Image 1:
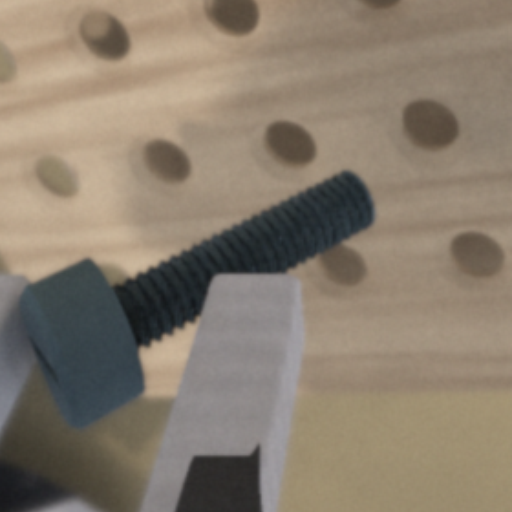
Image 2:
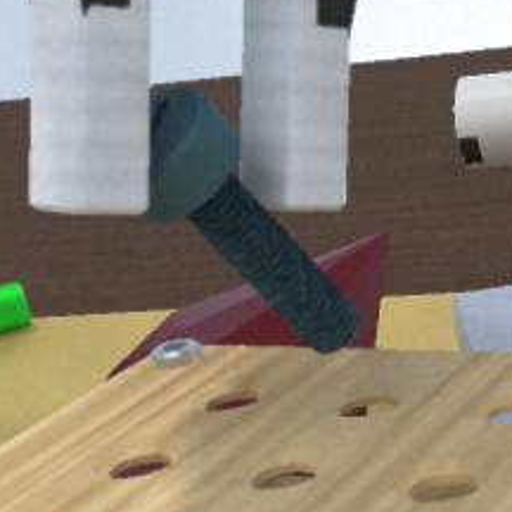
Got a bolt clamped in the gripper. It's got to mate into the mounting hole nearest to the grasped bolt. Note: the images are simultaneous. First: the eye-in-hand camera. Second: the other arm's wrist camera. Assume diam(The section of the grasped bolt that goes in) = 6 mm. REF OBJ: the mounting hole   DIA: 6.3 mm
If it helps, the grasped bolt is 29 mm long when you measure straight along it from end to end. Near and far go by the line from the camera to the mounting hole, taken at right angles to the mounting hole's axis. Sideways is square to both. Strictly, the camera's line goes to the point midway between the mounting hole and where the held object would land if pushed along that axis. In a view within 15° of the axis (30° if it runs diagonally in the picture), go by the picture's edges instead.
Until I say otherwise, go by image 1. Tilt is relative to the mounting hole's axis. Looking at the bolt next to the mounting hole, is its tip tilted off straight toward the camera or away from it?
Its tip is tilted off toward the camera.
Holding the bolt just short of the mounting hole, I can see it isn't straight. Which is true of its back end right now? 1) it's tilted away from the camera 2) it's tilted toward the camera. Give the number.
1
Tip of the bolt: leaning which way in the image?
Right
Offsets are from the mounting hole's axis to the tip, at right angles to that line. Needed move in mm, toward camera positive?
3.7 mm
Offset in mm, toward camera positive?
-3.7 mm
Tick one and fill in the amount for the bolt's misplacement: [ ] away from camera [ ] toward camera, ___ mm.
Away from camera, 3.7 mm
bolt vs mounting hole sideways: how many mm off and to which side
3.0 mm, left
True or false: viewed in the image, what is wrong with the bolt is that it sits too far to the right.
False
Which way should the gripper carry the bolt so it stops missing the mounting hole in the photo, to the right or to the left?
It should carry it to the right.
